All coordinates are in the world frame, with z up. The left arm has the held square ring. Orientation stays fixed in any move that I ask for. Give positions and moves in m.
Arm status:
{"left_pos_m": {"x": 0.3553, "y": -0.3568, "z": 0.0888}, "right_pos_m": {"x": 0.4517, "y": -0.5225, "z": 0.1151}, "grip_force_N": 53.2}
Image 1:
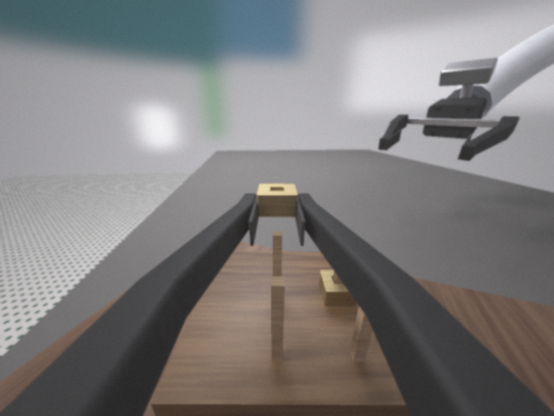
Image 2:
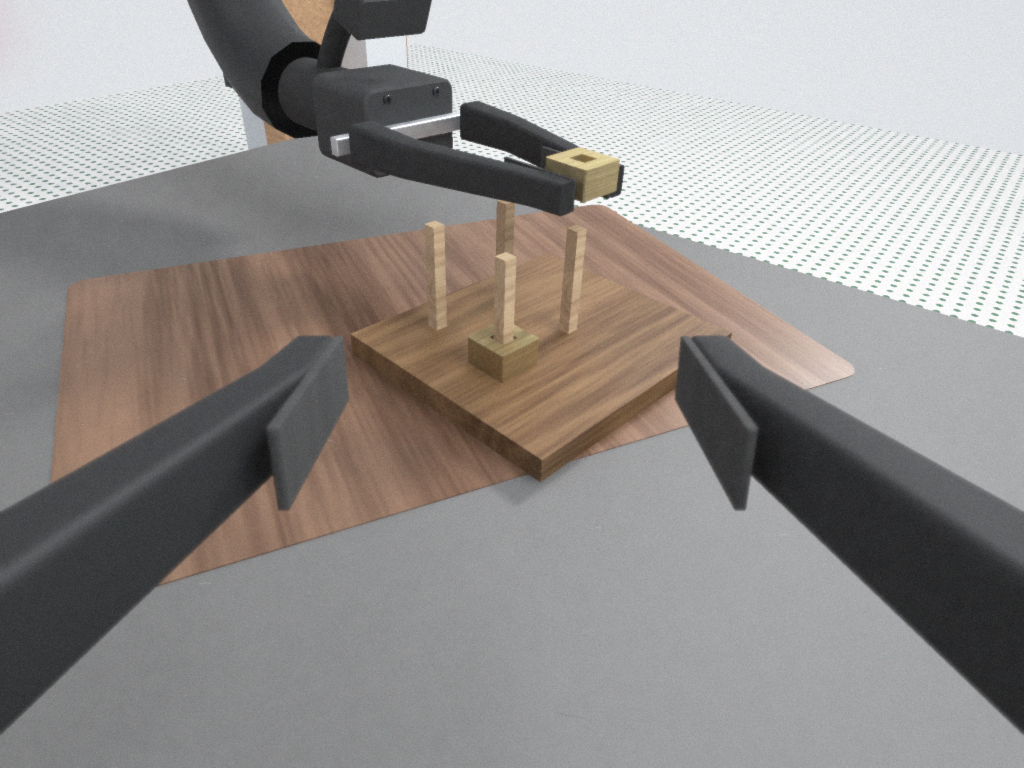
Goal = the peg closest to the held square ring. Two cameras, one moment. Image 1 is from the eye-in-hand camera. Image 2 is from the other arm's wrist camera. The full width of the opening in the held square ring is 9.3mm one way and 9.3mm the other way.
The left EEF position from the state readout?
{"x": 0.3553, "y": -0.3568, "z": 0.0888}
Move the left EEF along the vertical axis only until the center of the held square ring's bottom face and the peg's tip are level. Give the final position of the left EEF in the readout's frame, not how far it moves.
{"x": 0.3553, "y": -0.3568, "z": 0.0703}
